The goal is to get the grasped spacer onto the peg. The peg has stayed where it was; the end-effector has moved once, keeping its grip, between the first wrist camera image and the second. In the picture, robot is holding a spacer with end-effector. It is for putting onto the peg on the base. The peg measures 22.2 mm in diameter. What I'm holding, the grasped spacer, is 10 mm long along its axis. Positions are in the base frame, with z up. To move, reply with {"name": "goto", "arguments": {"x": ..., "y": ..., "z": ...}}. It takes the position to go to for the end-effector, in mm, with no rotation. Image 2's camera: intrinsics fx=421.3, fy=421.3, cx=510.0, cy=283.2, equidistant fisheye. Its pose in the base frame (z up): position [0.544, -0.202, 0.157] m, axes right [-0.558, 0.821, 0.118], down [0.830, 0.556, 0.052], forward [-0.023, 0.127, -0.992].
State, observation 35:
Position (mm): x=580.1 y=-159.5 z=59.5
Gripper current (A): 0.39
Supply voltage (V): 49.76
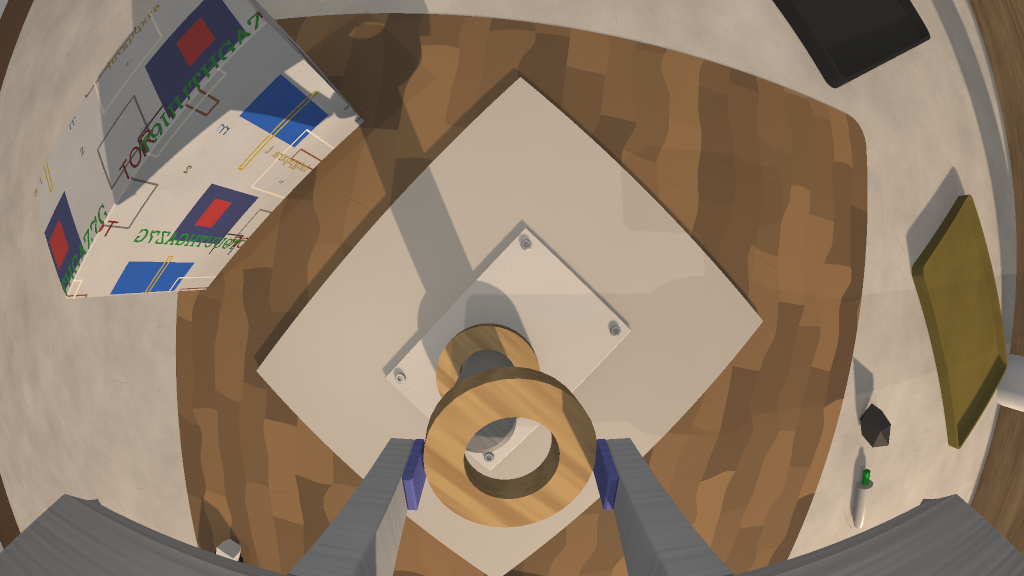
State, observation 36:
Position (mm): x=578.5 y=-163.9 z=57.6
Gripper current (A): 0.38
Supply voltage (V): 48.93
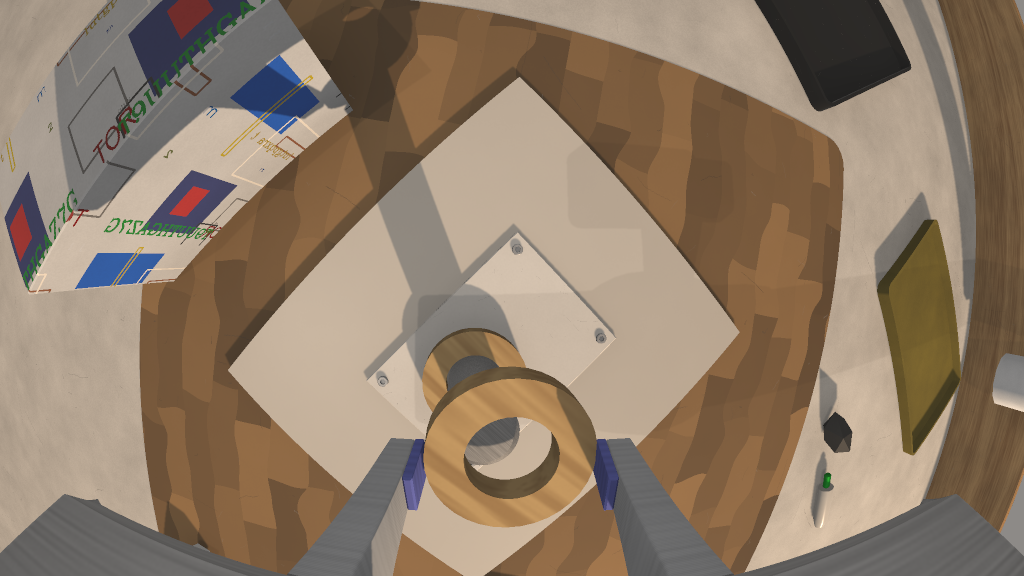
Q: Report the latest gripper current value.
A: 0.38 A
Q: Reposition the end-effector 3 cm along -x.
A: {"name": "goto", "arguments": {"x": 548.5, "y": -163.9, "z": 57.6}}
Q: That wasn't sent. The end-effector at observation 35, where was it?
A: x=580.1 y=-159.5 z=59.5
